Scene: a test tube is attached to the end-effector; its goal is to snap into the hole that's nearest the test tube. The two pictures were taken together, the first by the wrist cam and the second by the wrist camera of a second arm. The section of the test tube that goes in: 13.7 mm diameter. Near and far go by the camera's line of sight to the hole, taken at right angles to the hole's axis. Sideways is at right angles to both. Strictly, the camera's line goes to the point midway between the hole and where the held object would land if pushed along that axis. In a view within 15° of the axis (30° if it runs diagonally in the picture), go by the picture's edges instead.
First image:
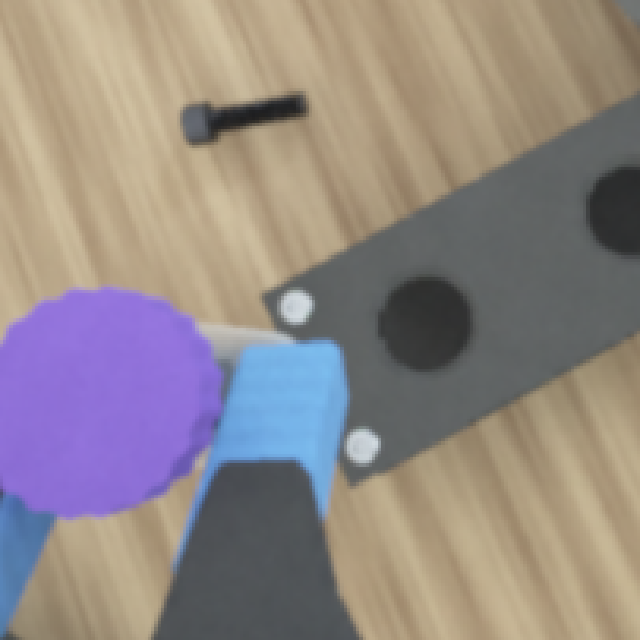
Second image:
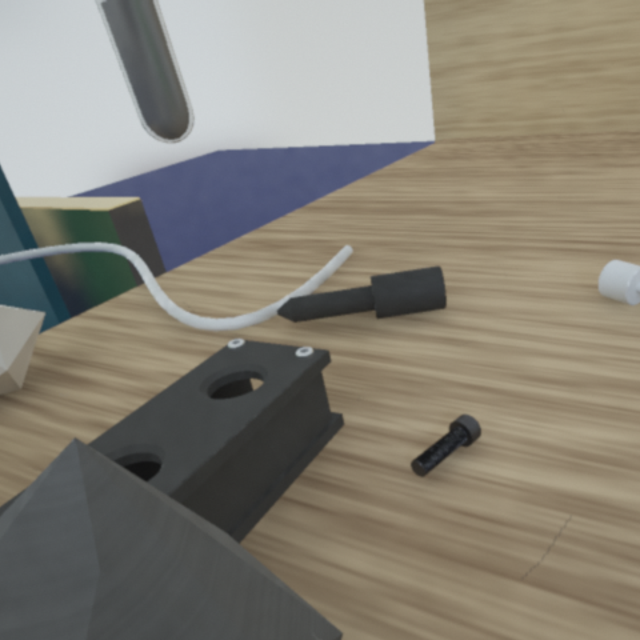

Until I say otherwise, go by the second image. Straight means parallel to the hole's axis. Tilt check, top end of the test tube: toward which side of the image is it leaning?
Left
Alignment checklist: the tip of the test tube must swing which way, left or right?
left
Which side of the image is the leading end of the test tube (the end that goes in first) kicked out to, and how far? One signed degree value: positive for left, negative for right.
-3°
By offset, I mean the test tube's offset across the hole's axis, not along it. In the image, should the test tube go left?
Yes
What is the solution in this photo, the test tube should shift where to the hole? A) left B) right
A
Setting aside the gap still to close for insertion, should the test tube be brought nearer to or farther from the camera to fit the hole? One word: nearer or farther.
nearer
